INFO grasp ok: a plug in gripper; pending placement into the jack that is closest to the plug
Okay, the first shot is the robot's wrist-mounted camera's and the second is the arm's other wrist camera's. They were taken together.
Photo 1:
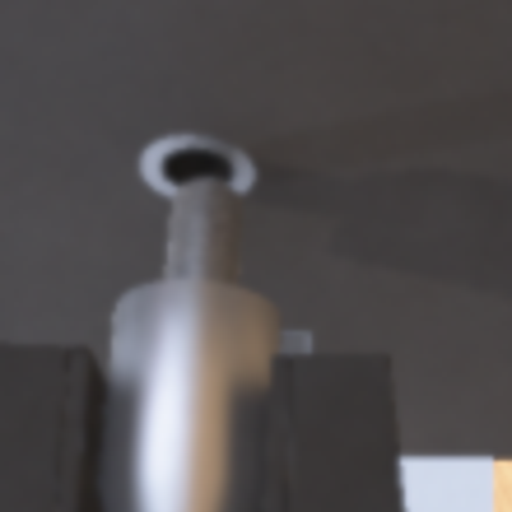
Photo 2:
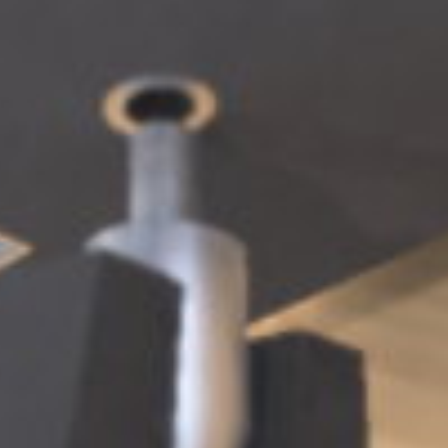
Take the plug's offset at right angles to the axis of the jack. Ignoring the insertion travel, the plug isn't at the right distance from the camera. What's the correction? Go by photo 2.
Bring it closer to the camera.

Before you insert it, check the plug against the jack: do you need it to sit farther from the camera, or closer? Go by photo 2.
Closer

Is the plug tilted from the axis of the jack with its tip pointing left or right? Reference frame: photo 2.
Right

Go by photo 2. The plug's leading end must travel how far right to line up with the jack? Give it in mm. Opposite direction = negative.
0

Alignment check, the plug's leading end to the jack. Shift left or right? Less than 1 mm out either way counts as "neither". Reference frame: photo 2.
neither
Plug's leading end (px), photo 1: x=209, y=189
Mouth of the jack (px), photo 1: x=197, y=170
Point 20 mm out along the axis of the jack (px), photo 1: x=171, y=394
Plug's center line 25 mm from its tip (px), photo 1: x=185, y=493
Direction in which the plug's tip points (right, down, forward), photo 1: [0.02, -0.80, 0.60]
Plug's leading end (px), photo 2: x=164, y=129
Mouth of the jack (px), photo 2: x=159, y=107
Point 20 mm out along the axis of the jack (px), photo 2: x=176, y=332
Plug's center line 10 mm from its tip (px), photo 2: x=164, y=243
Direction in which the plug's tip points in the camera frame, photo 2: [-0.06, -0.82, 0.57]
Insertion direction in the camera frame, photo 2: [-0.13, -0.77, 0.62]
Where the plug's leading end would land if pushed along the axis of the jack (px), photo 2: x=163, y=114
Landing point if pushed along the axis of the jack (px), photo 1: x=210, y=174
